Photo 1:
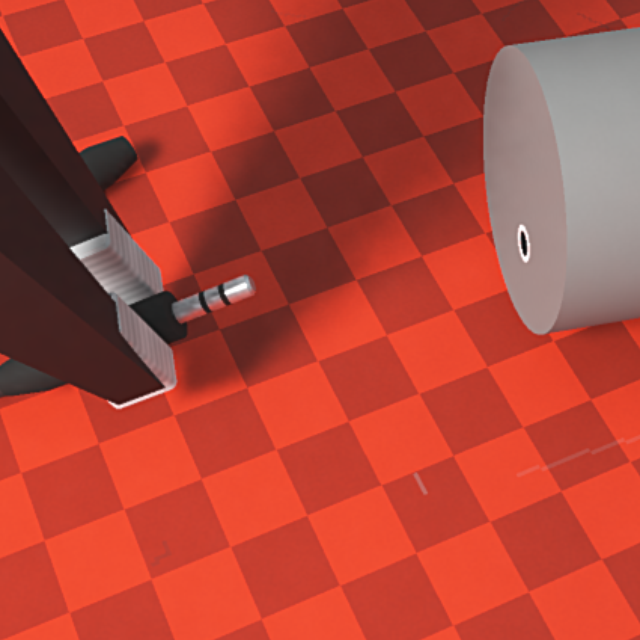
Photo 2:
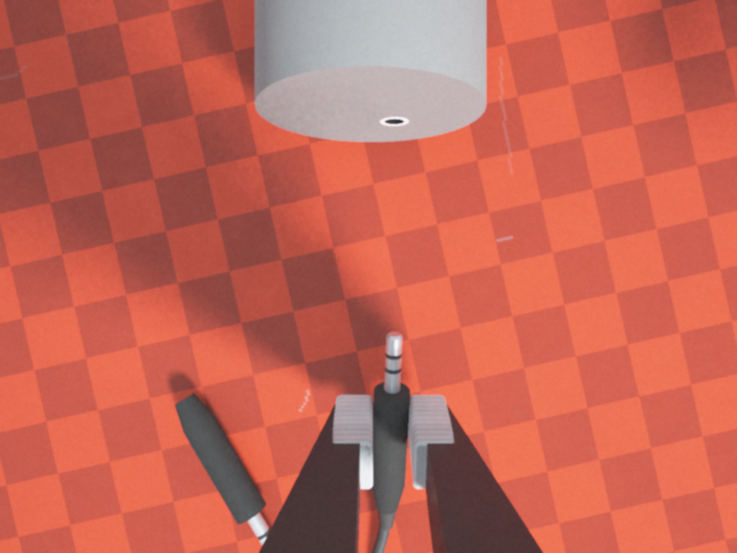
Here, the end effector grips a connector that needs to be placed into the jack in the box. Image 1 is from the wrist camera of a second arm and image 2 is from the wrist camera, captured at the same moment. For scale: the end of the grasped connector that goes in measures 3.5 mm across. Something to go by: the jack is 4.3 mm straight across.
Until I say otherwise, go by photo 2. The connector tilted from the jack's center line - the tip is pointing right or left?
Right

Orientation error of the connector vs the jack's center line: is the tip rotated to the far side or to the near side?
Near side

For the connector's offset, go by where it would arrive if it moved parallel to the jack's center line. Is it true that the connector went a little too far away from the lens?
No

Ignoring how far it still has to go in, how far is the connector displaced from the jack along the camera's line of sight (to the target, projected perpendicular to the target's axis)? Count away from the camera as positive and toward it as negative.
-0.9 mm
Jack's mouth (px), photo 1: (523, 243)
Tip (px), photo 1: (252, 283)
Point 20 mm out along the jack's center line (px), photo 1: (405, 262)
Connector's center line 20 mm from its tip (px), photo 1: (142, 327)
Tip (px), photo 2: (394, 334)
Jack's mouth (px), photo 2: (394, 121)
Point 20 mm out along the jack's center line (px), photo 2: (394, 216)
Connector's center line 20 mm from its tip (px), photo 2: (391, 413)
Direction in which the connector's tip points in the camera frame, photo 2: [0.02, -0.93, -0.37]
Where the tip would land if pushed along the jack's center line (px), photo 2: (394, 120)
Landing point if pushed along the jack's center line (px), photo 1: (524, 240)

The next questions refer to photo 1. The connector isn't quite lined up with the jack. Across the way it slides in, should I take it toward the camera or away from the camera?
away

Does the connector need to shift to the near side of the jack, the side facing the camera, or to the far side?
far
